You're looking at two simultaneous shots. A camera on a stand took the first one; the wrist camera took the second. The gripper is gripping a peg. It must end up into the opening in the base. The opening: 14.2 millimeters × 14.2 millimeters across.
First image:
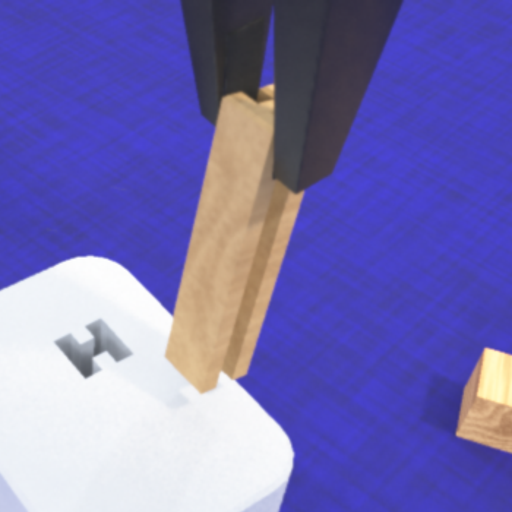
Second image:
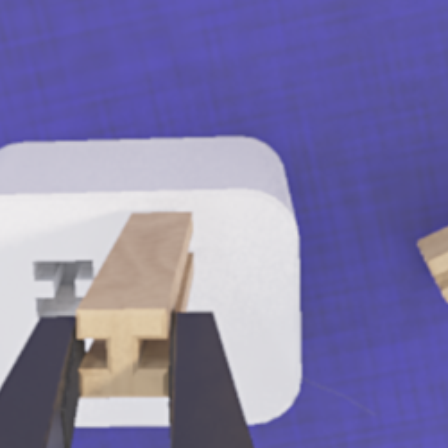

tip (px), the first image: (204, 367)
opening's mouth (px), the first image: (93, 347)
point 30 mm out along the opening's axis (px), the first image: (94, 257)
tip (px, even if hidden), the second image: (163, 241)
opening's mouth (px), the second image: (64, 289)
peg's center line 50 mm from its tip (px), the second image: (135, 318)
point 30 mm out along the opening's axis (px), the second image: (40, 355)
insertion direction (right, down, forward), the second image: [0.04, -0.19, 0.98]
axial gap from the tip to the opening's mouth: 7.2 mm
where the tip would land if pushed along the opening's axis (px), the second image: (165, 228)
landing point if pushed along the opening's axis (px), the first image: (201, 387)

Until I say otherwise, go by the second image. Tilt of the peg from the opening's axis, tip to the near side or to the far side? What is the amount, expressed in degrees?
far side, 7.3 degrees

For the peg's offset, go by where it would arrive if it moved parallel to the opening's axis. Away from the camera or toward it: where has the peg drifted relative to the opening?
Toward it

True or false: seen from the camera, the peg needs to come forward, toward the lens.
False

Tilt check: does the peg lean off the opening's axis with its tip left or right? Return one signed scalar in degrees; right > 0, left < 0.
4.0

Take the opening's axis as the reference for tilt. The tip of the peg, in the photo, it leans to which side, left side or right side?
right

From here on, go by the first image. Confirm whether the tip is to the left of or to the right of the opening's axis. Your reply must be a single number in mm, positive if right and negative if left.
26.4

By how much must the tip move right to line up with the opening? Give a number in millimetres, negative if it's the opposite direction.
-26.4
